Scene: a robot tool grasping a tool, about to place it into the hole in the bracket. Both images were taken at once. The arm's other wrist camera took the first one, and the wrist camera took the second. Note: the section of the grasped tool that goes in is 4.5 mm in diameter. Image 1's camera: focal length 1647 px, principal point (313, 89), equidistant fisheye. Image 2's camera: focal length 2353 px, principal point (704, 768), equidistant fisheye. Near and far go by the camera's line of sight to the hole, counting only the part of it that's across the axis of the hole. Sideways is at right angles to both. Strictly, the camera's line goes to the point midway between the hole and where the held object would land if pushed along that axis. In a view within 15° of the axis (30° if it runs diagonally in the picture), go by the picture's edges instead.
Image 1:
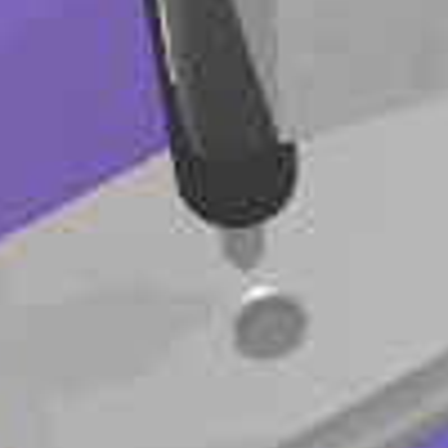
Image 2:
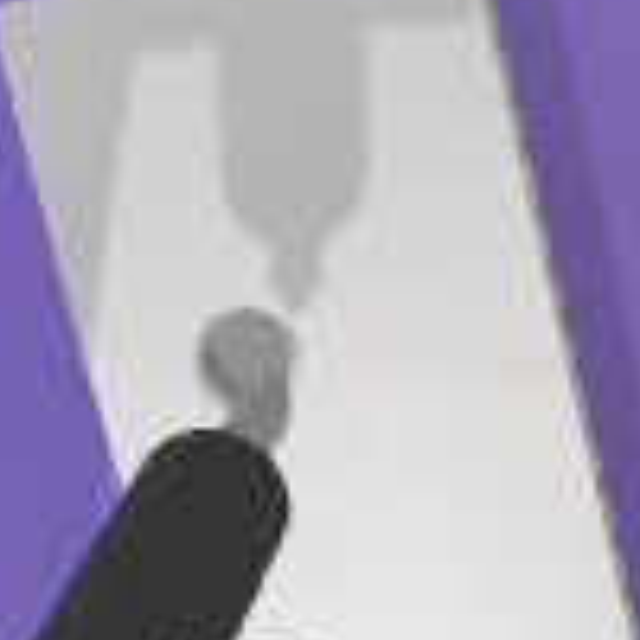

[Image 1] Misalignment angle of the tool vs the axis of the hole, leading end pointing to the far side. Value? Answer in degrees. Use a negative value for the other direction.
6.5
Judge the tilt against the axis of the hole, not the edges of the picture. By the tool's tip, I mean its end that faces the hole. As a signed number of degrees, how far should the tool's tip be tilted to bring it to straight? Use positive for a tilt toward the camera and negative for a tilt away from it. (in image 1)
+6.5°
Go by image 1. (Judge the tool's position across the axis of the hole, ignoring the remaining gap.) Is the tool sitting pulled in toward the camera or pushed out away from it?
Pushed out away from the camera, 3.6 mm.
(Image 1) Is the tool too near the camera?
No
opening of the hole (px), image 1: (267, 322)
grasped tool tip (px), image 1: (246, 269)
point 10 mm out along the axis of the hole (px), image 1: (252, 284)
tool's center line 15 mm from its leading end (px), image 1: (240, 214)
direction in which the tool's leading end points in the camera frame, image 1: [0.00, 0.47, 0.88]
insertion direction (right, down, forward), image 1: [0.14, 0.52, 0.84]
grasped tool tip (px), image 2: (281, 377)
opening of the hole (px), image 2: (247, 361)
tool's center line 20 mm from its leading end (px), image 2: (226, 476)
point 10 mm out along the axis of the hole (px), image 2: (233, 392)
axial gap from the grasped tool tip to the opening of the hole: 6.8 mm
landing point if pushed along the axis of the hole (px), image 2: (289, 356)
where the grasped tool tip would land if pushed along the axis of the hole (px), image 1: (256, 295)
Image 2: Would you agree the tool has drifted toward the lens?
Yes
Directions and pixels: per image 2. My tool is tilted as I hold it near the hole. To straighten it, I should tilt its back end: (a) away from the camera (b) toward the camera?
b
